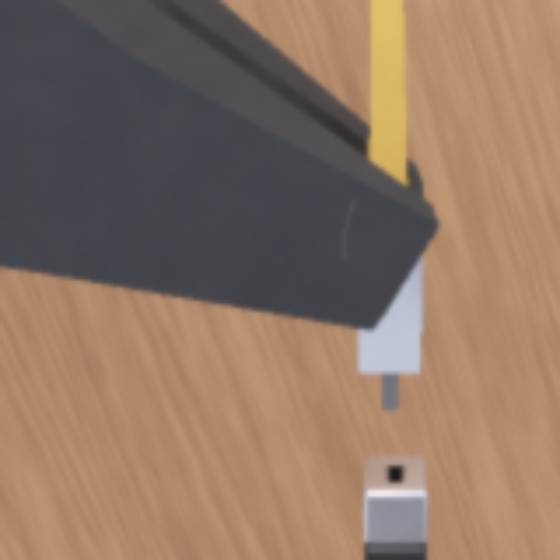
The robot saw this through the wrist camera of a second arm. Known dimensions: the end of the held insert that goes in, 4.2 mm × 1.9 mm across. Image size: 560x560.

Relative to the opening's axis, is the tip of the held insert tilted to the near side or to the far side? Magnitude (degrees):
Far side, 4°

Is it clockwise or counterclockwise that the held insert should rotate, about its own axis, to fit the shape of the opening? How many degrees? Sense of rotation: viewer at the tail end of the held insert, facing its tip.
Can't tell exactly from this view: probably between 26° clockwise and 18° counterclockwise. A closer look or another angle would help.

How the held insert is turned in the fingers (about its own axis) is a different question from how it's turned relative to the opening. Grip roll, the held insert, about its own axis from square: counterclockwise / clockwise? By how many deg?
Hard to tell from this view: probably between 43° clockwise and 1° counterclockwise. I'd look again from closer, or from another side.

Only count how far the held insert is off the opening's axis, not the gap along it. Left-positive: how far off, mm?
0.7 mm

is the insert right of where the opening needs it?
no

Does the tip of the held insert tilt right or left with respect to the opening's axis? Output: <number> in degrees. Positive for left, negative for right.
0

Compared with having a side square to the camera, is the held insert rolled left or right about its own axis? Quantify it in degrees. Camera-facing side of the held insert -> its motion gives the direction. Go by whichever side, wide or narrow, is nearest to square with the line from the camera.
Can't tell exactly from this view: probably between 22° left and 22° right. A closer look or another angle would help.

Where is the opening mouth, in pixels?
(395, 473)

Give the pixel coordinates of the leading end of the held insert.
(389, 402)

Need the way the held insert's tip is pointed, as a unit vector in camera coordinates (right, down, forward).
[0.00, 0.86, 0.52]

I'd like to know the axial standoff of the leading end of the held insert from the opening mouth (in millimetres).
8.5 mm

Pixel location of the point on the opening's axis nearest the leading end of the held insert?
(395, 406)

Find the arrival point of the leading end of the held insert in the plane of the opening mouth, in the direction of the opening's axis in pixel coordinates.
(389, 468)
